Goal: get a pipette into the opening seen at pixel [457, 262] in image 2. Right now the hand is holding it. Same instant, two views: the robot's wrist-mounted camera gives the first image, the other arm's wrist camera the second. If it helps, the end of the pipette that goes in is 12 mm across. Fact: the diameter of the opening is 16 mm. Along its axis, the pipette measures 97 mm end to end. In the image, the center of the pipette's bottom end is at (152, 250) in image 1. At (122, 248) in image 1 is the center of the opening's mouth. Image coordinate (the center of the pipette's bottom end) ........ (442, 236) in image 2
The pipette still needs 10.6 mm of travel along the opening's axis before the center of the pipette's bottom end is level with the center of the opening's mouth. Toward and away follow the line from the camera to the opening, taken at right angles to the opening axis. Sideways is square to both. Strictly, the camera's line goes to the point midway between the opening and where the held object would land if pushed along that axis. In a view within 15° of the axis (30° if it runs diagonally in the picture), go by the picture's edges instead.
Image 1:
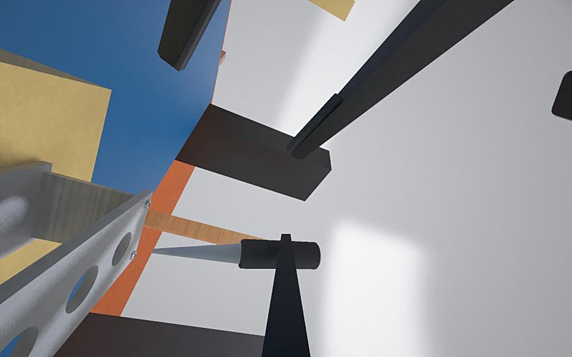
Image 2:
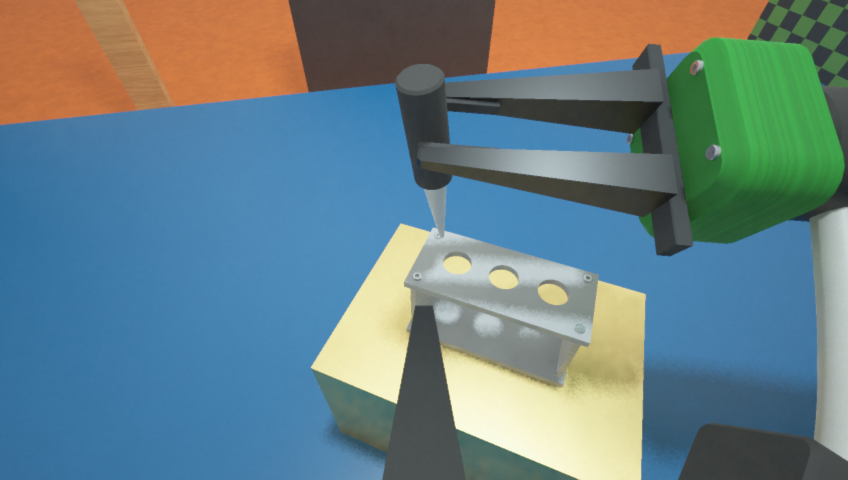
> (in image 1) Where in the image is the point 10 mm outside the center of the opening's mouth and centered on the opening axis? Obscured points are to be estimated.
(144, 253)
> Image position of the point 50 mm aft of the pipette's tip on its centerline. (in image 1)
(244, 253)
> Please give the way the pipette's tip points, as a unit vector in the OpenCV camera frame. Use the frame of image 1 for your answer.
[-0.96, -0.12, -0.27]
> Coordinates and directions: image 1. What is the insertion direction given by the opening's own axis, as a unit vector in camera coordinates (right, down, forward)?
[-0.92, -0.31, -0.25]
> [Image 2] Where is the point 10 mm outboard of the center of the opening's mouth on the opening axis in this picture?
(458, 250)
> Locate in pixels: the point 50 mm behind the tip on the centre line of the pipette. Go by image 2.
(432, 172)
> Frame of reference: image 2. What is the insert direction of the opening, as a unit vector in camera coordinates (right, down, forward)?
[0.00, 0.68, 0.73]
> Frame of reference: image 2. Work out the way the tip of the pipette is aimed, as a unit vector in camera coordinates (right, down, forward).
[0.12, 0.55, 0.83]
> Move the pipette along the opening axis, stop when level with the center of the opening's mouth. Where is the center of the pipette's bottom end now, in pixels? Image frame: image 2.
(441, 249)
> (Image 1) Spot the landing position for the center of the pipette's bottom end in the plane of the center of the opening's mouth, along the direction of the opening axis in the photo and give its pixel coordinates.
(131, 246)
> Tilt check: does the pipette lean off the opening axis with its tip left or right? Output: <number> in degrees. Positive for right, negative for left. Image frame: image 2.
6
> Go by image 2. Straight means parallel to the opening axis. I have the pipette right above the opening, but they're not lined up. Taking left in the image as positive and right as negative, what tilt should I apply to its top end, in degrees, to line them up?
-6°
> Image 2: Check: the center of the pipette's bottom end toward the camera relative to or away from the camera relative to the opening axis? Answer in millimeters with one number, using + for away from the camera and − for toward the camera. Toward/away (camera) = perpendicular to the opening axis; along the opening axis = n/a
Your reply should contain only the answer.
8.9
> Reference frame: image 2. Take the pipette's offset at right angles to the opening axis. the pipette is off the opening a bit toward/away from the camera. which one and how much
away, 8.9 mm
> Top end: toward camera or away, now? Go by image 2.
toward
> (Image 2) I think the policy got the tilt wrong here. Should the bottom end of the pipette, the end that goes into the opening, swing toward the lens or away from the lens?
toward
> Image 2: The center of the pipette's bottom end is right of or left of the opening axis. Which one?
left
